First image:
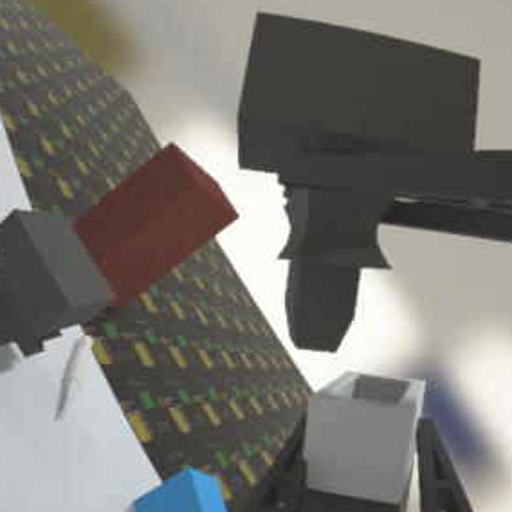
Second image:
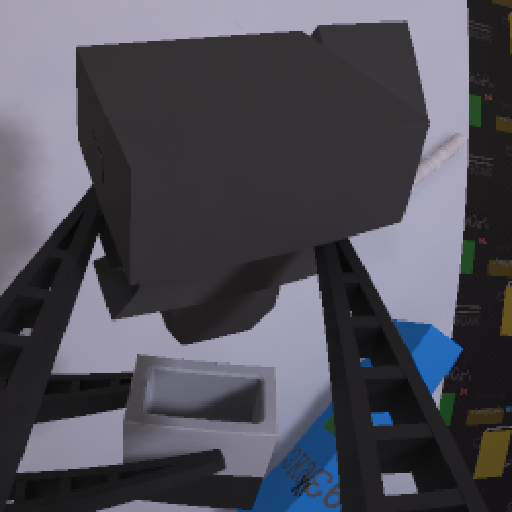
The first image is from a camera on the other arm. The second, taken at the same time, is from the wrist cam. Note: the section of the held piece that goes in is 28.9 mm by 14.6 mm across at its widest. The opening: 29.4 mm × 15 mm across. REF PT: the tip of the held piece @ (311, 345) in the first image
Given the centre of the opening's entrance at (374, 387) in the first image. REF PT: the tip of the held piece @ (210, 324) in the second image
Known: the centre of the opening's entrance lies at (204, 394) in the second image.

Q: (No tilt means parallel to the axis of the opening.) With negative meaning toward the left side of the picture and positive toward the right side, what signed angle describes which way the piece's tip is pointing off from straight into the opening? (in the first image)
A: -2°
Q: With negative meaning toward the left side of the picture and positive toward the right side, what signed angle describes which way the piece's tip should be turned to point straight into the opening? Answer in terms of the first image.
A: +2°
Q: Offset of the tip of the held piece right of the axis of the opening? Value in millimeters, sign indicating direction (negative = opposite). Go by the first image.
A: -17.2
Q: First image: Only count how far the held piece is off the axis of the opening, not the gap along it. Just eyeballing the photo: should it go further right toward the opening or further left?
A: It should go further right.
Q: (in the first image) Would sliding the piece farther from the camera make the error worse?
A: Yes
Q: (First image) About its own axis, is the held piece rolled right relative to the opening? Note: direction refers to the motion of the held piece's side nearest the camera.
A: Yes
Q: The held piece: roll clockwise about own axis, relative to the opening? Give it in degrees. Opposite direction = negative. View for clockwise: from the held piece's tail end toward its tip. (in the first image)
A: -24
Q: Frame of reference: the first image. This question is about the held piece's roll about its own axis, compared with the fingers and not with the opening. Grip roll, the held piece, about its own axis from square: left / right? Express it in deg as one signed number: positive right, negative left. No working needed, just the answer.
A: 24
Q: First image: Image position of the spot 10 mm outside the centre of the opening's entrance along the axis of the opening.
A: (379, 348)
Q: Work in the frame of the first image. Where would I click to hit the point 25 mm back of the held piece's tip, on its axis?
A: (324, 248)
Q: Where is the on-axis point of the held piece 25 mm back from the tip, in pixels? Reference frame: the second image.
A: (219, 257)
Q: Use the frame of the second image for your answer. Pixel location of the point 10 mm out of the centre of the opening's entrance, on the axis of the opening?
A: (207, 370)
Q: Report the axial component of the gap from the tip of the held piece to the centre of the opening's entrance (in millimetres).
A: 8.6
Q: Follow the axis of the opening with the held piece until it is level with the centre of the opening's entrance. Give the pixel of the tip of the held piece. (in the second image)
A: (208, 345)
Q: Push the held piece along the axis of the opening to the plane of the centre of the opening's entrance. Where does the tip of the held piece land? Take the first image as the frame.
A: (307, 377)
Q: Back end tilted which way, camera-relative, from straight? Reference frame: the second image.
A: Toward the camera.
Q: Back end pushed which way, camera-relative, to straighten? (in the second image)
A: Away from the camera.
